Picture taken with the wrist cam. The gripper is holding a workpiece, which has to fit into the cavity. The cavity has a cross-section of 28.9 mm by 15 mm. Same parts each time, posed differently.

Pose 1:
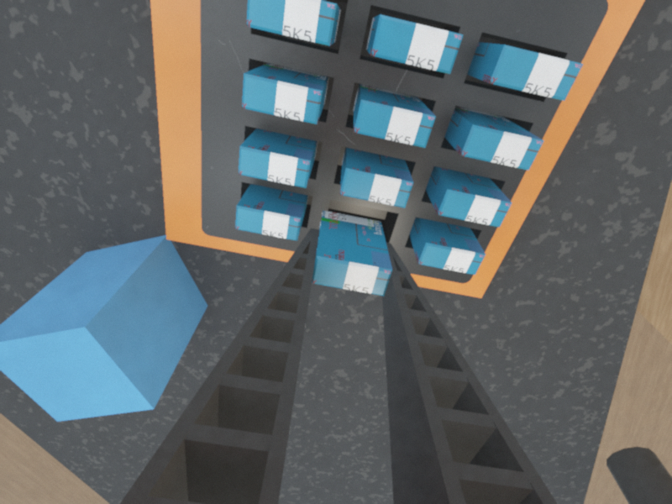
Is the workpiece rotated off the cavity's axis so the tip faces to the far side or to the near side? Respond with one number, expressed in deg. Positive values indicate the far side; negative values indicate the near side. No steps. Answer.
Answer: 4.7
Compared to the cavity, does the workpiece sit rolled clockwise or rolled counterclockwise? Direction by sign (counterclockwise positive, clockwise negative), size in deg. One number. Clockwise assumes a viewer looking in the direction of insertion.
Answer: 0.3

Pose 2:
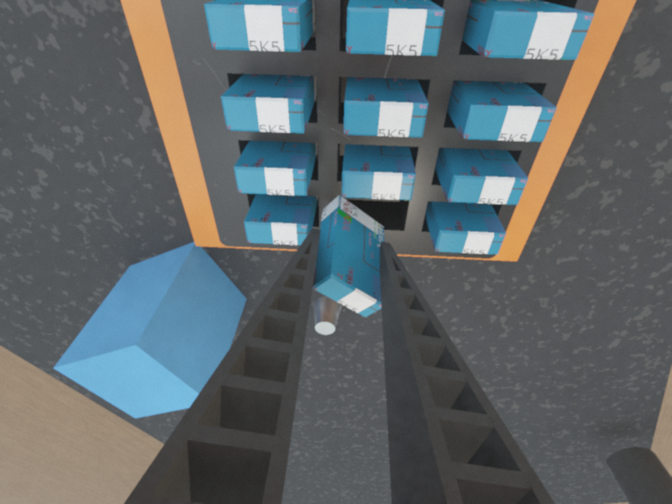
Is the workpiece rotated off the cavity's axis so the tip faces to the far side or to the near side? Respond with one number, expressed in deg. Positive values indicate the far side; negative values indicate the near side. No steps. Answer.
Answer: -7.6
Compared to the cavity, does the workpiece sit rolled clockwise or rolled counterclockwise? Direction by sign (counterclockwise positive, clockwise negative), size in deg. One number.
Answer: -39.5

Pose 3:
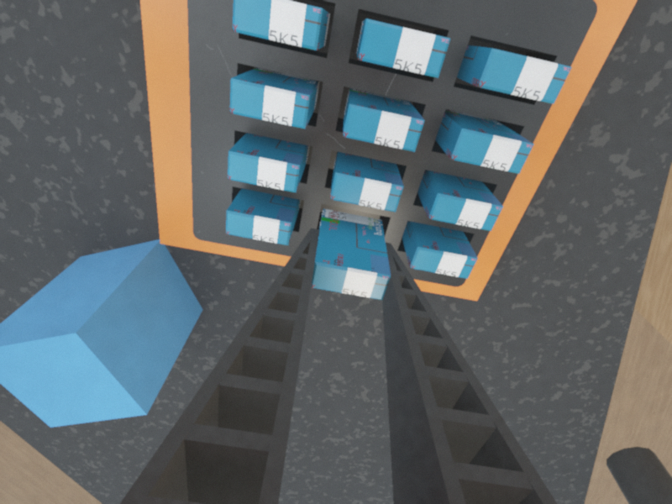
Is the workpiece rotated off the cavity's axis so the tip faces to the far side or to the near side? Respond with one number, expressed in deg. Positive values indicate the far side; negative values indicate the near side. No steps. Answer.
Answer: 0.3
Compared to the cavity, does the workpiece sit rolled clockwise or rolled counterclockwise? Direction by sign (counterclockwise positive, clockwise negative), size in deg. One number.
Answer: 0.0
